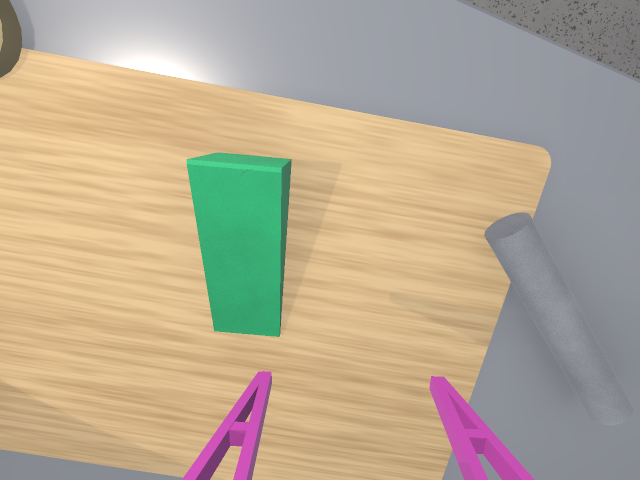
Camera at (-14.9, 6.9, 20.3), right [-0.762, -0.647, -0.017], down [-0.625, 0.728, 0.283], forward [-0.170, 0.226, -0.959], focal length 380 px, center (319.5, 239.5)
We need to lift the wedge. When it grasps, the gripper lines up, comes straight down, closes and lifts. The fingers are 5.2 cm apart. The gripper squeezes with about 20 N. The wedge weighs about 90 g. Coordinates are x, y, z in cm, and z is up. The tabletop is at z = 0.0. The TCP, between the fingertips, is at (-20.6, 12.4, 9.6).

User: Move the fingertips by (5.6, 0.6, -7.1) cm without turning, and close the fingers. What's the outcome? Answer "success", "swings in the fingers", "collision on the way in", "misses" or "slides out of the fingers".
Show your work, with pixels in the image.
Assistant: Open fingertips: (194, 228) and (300, 231)
Their height above the table: 2.5 cm
Way in: clear.
The fingers overlap it by 0.9 cm from their tips.
Width at the pads: 3.8 cm
Once gripped, the pads press on it head-on.
Weight: about 90 g
Center of mass: (246, 230), 0.3 cm horizontally from the middle of where it's gripped
The pads can hold that.
Answer: success

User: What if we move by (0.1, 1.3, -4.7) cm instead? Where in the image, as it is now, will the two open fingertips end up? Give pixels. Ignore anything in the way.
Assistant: (266, 330) and (381, 333)

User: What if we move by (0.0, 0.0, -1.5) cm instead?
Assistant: (277, 351) and (419, 356)
